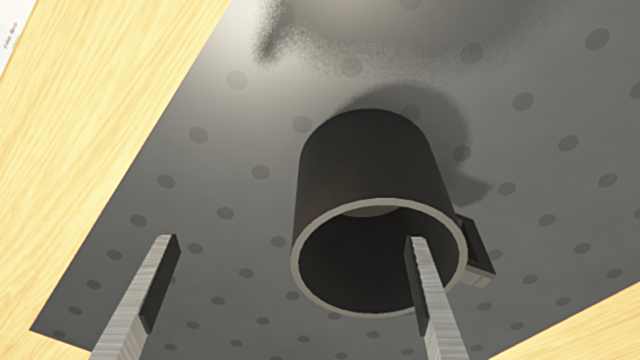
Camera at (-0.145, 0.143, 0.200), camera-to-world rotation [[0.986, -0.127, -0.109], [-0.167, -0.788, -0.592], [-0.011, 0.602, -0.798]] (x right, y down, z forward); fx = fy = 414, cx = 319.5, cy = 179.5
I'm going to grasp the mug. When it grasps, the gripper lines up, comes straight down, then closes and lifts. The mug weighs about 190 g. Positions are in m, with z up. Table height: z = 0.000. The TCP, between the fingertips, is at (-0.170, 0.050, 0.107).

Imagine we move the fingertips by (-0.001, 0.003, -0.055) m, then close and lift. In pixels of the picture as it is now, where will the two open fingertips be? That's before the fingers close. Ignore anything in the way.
(211, 144) and (382, 145)

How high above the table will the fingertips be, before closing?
0.052 m

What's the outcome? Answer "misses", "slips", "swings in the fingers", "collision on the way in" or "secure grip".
misses
